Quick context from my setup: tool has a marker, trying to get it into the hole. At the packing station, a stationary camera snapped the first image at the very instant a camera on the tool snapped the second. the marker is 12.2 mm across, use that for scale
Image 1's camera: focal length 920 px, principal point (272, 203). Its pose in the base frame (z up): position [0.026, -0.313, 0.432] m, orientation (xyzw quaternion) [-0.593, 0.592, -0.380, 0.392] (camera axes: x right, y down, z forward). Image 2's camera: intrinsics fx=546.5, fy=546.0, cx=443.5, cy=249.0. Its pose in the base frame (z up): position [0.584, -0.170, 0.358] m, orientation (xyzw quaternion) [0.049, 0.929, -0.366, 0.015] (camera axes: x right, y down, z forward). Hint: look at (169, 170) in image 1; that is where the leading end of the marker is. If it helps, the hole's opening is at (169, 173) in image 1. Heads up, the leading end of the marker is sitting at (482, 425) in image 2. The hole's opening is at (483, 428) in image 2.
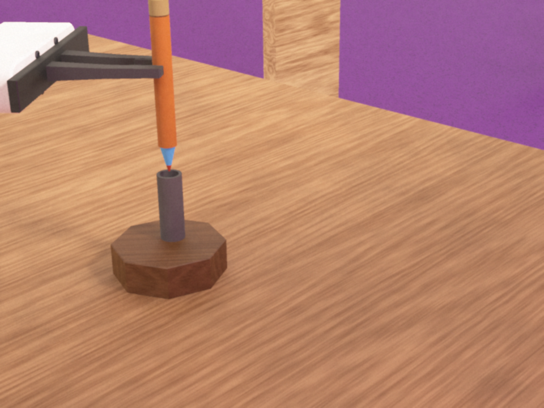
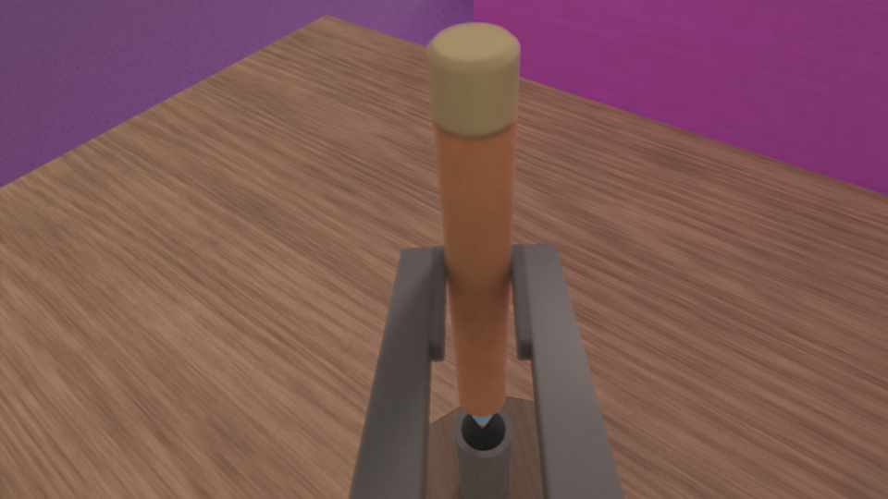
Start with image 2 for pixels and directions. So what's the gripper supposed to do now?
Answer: It's lined up and straight, so push it straight in.
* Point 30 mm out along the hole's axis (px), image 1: (166, 129)
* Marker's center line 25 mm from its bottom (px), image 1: (166, 134)
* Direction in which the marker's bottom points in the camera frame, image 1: [0.01, 0.91, 0.41]
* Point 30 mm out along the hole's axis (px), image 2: (481, 374)
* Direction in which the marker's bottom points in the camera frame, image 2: [0.06, 0.68, 0.73]
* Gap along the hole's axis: 0.2 cm
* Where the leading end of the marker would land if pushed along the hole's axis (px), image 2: (482, 428)
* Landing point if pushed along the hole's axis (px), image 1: (169, 173)
